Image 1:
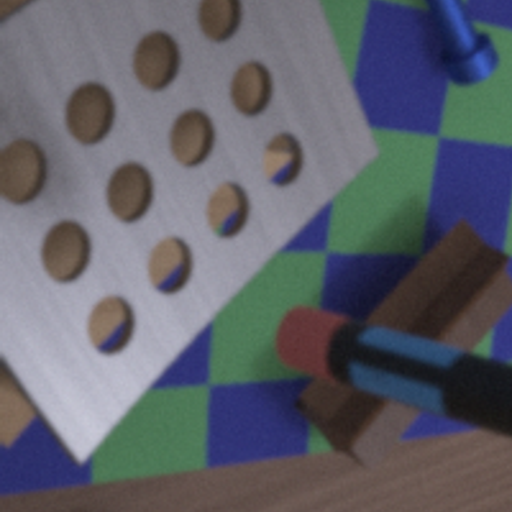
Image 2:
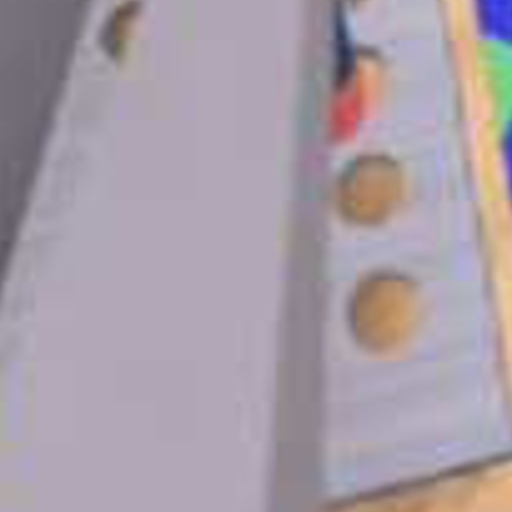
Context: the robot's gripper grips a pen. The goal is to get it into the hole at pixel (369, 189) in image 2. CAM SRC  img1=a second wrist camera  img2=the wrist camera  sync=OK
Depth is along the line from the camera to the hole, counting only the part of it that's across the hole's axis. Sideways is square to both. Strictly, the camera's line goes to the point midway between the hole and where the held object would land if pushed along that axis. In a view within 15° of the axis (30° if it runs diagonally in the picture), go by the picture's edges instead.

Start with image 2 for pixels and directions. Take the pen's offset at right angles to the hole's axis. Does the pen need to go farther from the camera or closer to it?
Farther from the camera, by 5.3 mm.
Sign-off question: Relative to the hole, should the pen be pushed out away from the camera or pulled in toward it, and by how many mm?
Out away from the camera, 5.3 mm
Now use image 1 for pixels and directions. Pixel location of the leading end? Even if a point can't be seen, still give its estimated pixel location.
(293, 335)
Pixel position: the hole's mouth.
(170, 265)
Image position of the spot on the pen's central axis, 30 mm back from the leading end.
(458, 385)
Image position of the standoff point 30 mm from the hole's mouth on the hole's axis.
(279, 292)
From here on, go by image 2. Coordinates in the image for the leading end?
(328, 110)
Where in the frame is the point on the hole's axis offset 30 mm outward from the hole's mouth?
(321, 94)
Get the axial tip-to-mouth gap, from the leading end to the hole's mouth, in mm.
37.4 mm
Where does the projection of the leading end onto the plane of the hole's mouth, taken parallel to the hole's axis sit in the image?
(387, 229)
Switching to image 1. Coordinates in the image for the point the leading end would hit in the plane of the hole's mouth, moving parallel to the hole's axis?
(153, 294)
